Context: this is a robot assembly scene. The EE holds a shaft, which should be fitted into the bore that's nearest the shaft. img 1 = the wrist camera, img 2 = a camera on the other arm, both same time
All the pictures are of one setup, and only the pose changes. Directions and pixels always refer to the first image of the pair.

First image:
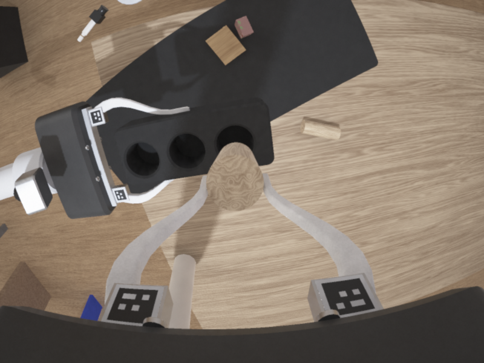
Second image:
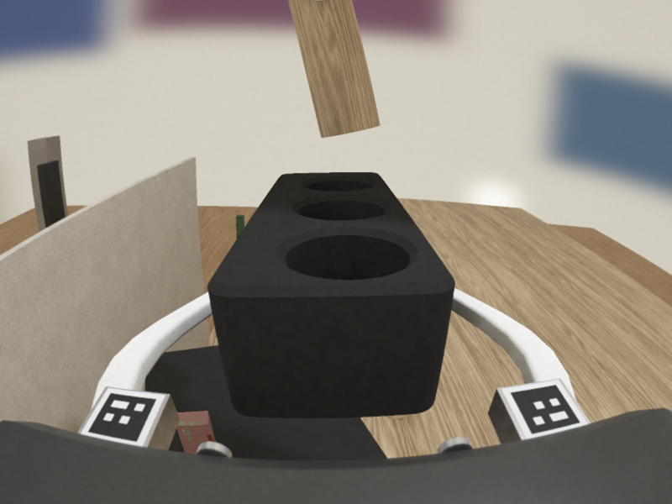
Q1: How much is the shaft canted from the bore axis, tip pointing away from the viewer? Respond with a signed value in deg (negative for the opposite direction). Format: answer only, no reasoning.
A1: +12

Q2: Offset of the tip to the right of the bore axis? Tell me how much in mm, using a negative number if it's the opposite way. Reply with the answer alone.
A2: 0.0

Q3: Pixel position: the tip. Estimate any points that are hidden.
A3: (236, 160)

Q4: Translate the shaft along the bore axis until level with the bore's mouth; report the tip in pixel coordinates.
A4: (235, 150)

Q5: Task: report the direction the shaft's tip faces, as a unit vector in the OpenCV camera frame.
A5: [-0.02, -0.22, 0.98]

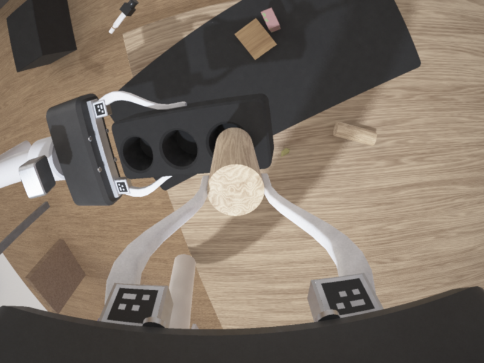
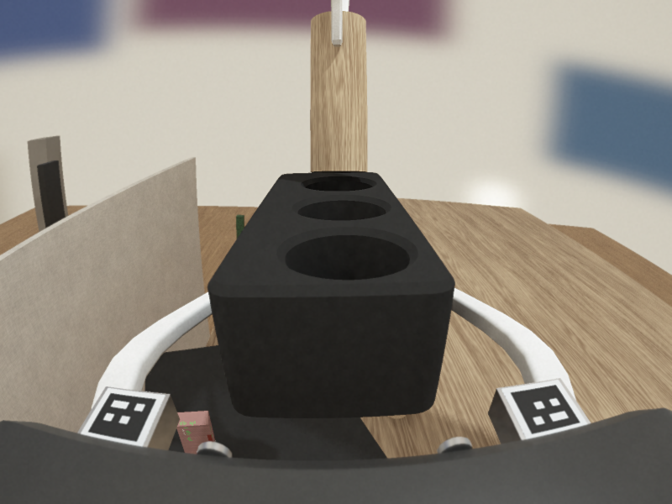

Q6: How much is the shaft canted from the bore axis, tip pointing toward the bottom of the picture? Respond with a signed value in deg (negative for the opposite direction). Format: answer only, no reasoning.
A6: +1

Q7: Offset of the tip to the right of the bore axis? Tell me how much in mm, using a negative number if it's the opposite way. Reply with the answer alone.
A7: +5.8

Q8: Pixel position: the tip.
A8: (234, 145)

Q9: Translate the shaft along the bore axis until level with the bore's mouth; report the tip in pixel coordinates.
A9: (235, 143)

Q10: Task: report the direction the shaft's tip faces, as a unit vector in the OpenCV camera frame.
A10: [-0.04, -0.41, 0.91]

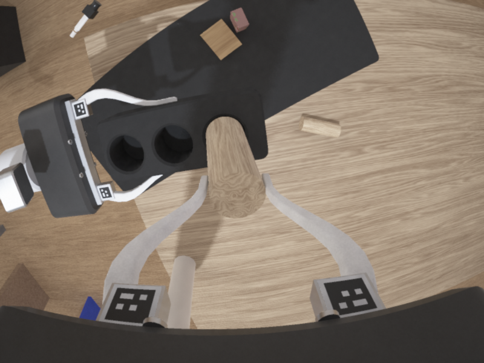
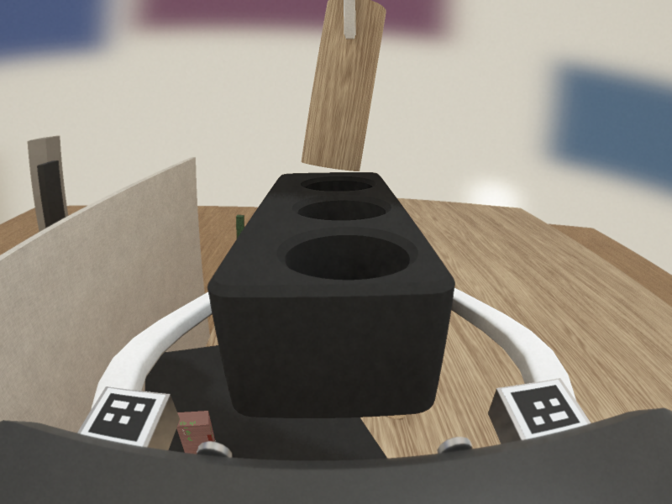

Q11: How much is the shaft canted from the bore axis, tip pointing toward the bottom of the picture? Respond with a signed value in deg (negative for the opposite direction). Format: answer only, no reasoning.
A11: -9

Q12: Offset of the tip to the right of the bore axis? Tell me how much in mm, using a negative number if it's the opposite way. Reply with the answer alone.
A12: -0.2

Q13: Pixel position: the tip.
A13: (224, 134)

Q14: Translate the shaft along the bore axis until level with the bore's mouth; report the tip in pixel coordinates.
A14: (224, 131)

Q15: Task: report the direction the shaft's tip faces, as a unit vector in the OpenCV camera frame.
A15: [-0.14, -0.54, 0.83]

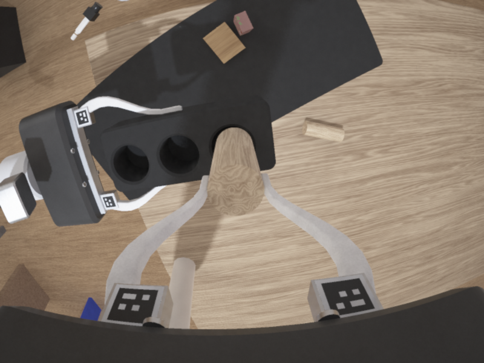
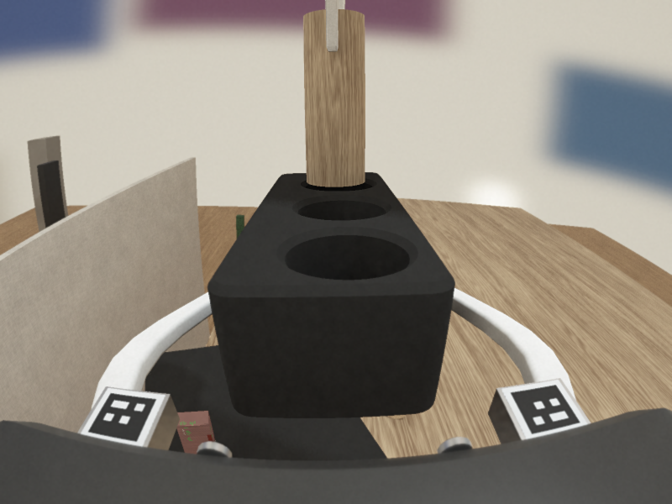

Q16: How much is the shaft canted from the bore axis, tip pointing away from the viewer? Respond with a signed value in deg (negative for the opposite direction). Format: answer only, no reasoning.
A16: 0

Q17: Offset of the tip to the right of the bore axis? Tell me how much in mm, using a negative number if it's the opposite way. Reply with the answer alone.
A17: +1.5

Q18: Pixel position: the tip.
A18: (234, 145)

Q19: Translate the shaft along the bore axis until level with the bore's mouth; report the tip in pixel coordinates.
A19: (234, 145)

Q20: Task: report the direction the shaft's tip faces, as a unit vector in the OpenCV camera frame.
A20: [-0.04, -0.41, 0.91]

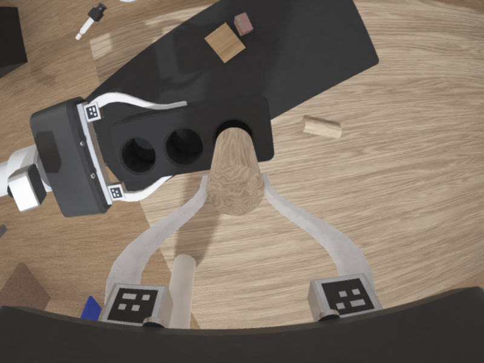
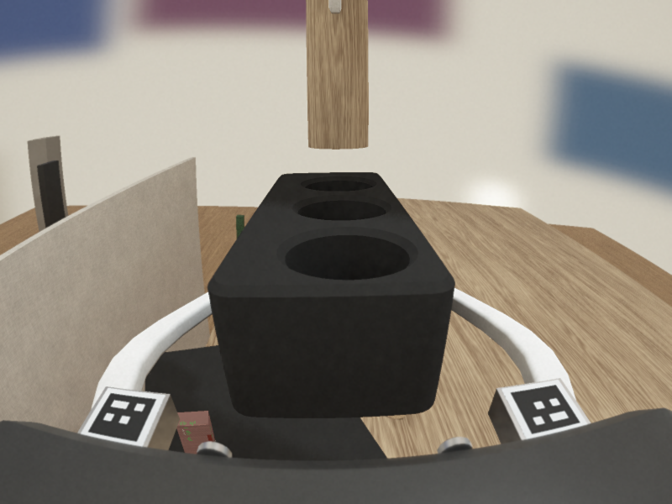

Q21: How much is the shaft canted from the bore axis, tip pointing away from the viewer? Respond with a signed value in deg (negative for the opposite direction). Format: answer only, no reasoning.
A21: 0

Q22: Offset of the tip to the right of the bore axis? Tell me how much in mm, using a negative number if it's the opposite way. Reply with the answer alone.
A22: 0.0

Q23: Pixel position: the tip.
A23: (234, 145)

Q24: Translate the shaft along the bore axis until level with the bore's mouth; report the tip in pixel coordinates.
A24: (233, 139)

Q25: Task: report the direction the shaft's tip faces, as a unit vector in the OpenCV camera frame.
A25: [-0.04, -0.41, 0.91]
